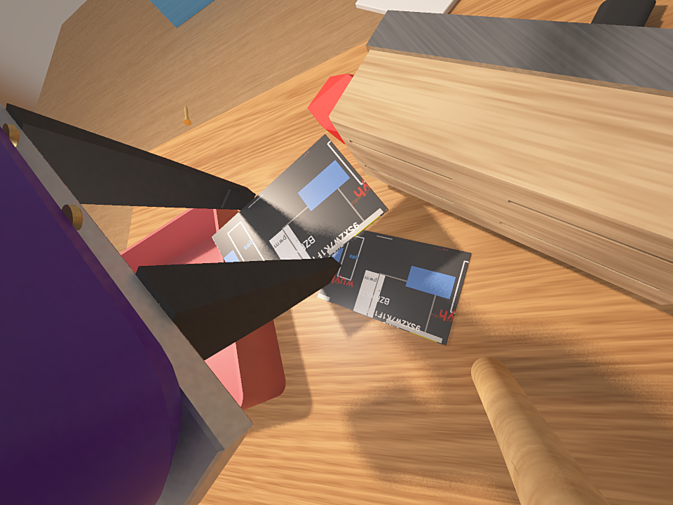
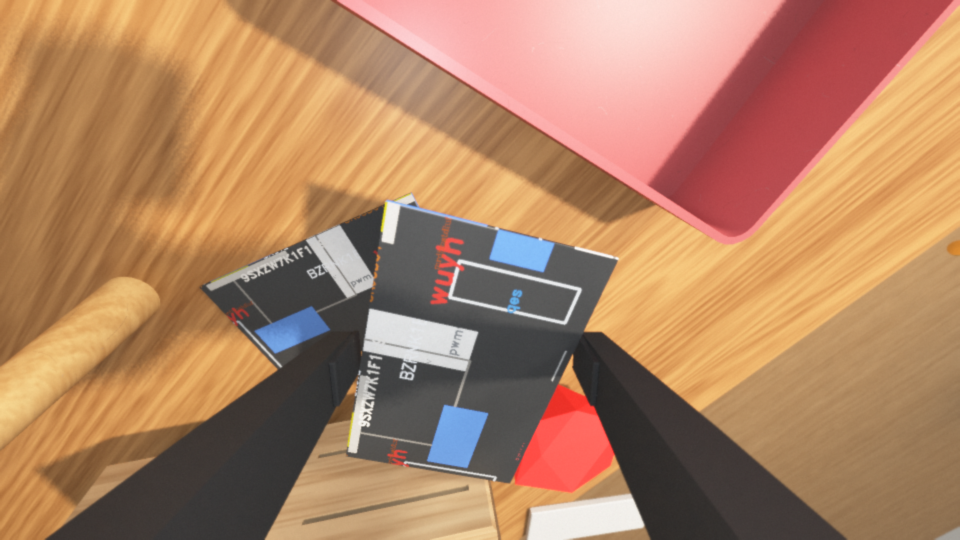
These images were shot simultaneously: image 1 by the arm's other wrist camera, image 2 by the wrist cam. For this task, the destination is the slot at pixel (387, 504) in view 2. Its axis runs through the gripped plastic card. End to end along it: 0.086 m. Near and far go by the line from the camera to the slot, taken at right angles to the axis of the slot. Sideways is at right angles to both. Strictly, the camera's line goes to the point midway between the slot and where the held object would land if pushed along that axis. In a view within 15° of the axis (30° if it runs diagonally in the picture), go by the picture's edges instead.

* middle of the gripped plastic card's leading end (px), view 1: [355, 169]
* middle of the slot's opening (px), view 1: [395, 158]
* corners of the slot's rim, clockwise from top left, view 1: [349, 140], [451, 178], [451, 180], [351, 142]
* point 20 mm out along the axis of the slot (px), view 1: [371, 195]
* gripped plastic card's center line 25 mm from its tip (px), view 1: [316, 202]
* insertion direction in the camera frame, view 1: [0.54, -0.84, -0.03]
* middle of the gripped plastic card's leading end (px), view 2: [430, 469]
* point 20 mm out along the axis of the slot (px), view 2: [373, 467]
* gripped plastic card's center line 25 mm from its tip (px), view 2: [447, 416]
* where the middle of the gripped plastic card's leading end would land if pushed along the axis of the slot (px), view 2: [435, 490]
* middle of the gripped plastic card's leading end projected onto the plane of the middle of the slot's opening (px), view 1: [368, 149]

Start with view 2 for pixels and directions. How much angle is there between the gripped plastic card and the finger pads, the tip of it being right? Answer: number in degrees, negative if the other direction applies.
-14.9

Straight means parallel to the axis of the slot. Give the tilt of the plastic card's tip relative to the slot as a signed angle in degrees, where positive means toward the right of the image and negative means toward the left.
-19.1°

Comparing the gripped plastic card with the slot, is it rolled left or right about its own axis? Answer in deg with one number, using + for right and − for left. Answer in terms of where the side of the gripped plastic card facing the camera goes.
-8.9

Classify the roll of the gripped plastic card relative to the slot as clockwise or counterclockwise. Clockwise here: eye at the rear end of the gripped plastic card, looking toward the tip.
clockwise

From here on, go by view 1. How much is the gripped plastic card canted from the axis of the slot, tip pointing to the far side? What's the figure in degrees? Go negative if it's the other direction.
-9.8

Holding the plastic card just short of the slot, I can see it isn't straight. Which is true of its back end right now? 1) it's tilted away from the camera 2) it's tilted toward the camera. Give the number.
1
